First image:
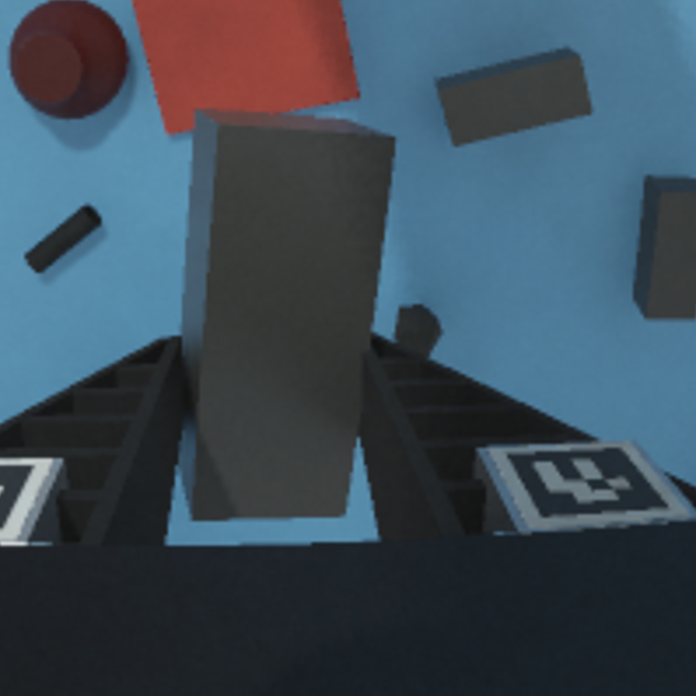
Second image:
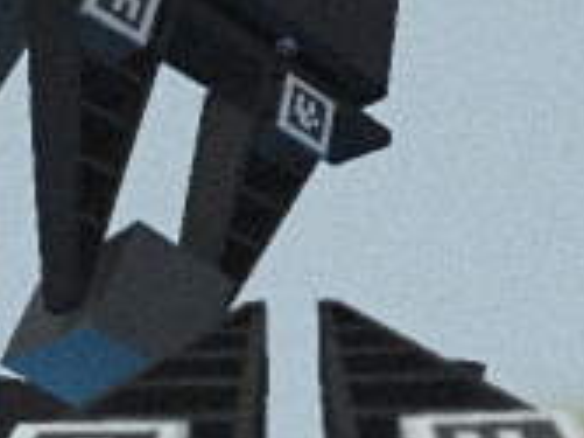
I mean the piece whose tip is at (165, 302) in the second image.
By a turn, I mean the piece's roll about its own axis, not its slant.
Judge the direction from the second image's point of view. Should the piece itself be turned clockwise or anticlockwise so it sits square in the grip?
Anticlockwise
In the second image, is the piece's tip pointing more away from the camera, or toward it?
Toward
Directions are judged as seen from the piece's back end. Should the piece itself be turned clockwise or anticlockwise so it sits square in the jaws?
Clockwise
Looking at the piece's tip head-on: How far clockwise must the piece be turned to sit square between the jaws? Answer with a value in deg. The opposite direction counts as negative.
-11
